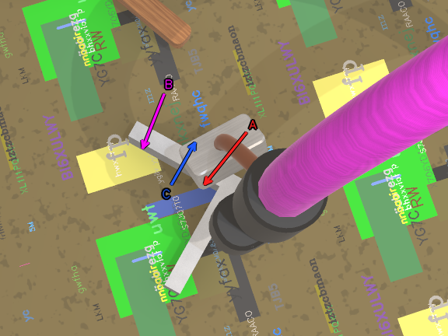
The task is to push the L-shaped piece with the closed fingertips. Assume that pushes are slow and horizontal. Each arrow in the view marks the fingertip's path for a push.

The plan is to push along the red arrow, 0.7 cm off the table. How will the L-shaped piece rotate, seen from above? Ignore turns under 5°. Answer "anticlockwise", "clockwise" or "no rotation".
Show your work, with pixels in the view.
The push goes from (246, 132) to (204, 183).
In the view, it goes mostly down.
The center of mass is at (191, 199).
The push's line passes through the center of mass.
Pushing down, through the center of mass, slides it with almost no turn.
Answer: no rotation
